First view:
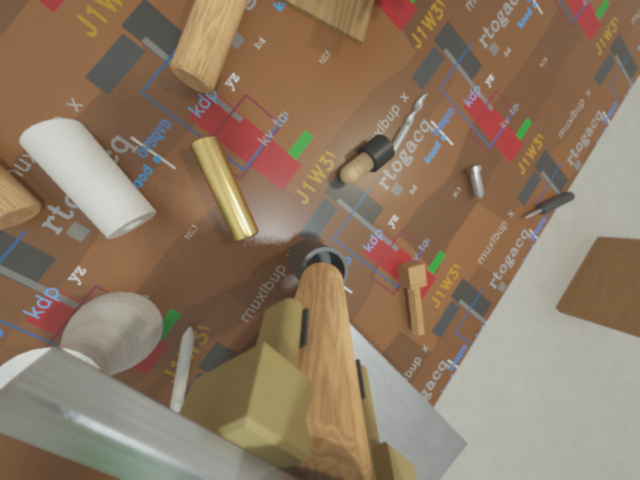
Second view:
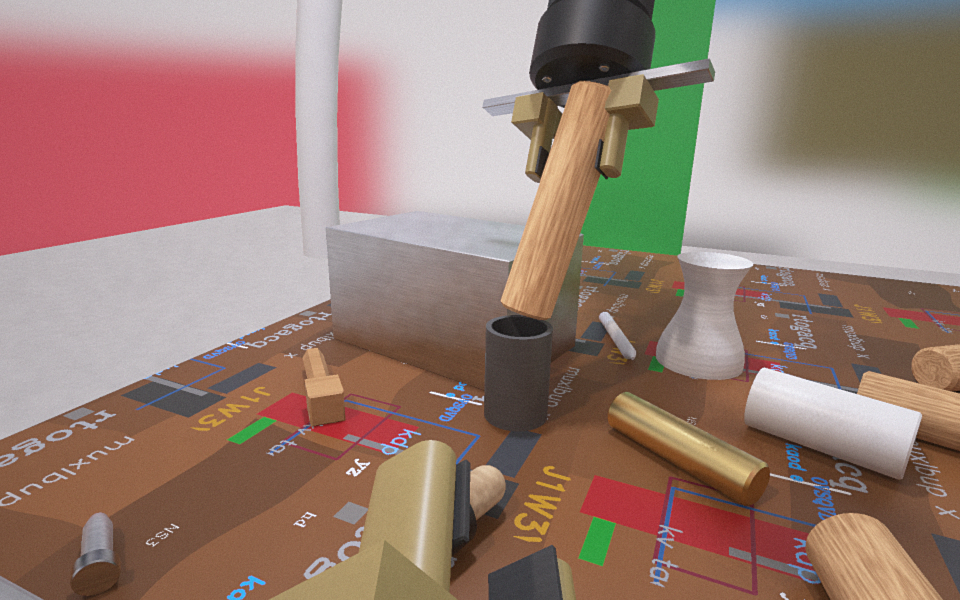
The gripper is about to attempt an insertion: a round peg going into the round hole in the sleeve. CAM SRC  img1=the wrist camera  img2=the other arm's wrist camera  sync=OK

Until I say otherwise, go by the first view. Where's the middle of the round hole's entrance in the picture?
(325, 272)

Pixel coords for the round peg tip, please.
(321, 282)

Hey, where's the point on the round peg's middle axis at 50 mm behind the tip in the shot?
(319, 315)

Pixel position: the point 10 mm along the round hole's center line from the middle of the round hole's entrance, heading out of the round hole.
(329, 275)

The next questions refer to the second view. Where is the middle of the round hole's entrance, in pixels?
(519, 326)

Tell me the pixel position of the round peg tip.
(524, 312)

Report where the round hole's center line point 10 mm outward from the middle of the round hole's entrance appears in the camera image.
(520, 309)

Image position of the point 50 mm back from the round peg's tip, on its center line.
(552, 228)

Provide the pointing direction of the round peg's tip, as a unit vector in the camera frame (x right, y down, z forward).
[-0.31, 0.94, 0.15]

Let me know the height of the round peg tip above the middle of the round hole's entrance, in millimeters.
6.5 mm

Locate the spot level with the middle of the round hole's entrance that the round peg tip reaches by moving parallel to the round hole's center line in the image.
(524, 322)

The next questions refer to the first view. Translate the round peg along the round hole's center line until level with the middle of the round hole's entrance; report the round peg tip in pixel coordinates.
(319, 279)

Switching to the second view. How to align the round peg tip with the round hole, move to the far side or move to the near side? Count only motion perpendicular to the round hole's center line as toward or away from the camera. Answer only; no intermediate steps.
near side

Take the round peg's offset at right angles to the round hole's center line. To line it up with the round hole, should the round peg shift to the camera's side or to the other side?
the camera's side

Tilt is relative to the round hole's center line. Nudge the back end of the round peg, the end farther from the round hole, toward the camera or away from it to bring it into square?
Toward the camera

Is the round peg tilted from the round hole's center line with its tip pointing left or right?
left

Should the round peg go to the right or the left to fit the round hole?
It should go to the left.

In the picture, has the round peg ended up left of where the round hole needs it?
No

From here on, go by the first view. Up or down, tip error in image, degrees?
Up 5°

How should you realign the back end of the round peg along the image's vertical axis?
Tilt it up

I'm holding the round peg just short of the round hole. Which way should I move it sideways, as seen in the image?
Right.
